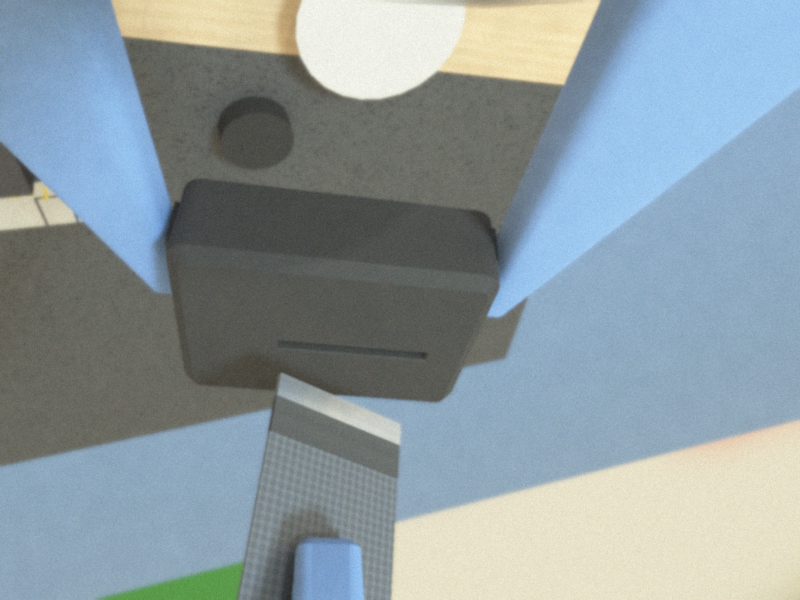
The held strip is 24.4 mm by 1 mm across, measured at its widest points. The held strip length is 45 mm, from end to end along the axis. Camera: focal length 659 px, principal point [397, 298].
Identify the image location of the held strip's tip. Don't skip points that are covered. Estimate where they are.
[342, 400]

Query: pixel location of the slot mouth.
[353, 351]

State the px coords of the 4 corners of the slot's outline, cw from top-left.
[278, 341], [427, 353], [424, 360], [277, 348]

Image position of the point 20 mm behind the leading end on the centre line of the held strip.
[329, 519]

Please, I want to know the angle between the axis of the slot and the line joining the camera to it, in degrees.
57°

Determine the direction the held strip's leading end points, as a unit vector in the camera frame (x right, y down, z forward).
[0.05, -0.78, 0.62]

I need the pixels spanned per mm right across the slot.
5.8

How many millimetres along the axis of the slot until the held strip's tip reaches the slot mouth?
8.9 mm

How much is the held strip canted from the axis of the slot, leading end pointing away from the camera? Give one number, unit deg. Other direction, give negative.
1

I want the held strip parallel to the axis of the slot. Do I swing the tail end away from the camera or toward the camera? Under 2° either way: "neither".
neither

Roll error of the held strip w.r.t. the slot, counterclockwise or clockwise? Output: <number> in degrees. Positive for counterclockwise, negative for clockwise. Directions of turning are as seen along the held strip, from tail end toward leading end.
-30

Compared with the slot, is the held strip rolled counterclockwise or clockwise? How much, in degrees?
clockwise, 30°

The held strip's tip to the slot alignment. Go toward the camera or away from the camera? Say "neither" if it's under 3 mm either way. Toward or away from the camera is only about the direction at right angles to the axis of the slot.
neither

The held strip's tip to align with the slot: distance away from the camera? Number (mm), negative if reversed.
-1.6

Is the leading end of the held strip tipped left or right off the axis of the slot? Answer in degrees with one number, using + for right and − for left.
3

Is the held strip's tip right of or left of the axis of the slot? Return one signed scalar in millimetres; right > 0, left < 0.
-1.4

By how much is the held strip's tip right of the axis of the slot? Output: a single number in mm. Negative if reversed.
-1.4

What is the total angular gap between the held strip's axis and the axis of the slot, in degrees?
3°
